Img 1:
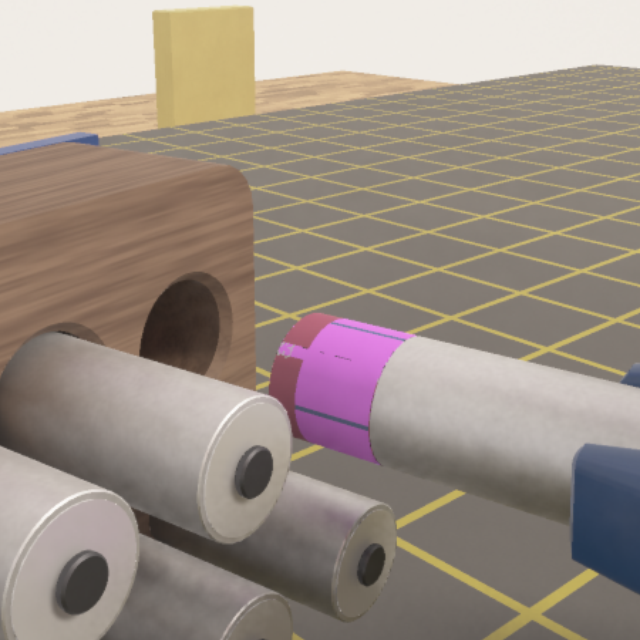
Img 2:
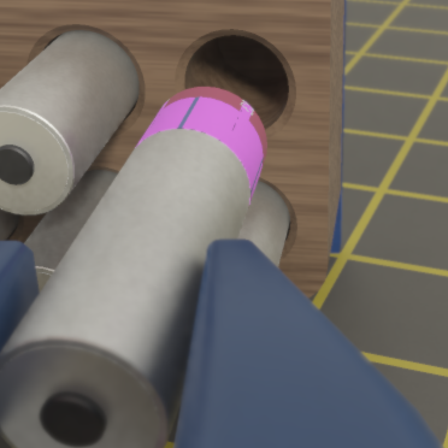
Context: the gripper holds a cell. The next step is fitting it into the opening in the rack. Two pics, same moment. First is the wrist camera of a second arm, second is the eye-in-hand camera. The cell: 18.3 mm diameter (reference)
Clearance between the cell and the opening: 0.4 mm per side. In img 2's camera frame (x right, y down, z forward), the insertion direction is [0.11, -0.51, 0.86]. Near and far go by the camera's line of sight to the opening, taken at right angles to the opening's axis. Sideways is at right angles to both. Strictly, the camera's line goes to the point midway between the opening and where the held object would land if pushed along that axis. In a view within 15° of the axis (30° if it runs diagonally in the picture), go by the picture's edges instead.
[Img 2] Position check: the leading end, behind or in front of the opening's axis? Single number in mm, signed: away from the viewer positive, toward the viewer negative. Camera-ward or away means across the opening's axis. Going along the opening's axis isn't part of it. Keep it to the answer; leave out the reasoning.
0.1
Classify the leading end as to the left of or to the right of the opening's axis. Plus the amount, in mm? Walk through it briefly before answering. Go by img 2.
Leading end at [210, 140], opening at [235, 89]
Gap along the axis ≈ 22.2 mm
Pushed straight in, it lands at [235, 90]
Its miss has a component of 0.2 px to the right
Scale that way ≈ 5.63 px/mm
Offset = 0.2 / 5.63 = 0.0 mm
Final answer: 0.0 mm
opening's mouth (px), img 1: [188, 341]
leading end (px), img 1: [304, 374]
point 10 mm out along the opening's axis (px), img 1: [238, 355]
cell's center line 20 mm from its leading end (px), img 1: [427, 408]
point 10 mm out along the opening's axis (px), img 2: [224, 111]
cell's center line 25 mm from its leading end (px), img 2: [173, 216]
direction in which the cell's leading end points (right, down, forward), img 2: [0.11, -0.51, 0.86]
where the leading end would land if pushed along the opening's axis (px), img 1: [188, 341]
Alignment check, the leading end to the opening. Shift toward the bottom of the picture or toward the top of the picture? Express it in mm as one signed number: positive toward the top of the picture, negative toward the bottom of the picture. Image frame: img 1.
0.1
